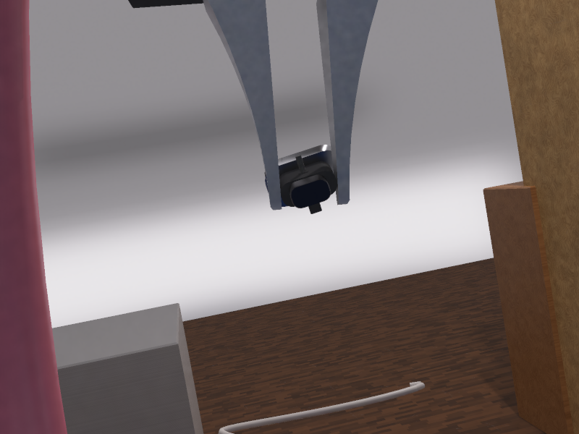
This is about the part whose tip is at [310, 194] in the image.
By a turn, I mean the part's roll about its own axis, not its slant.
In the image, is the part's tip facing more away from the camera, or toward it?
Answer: toward
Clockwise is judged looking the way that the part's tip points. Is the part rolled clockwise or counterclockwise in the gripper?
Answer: clockwise
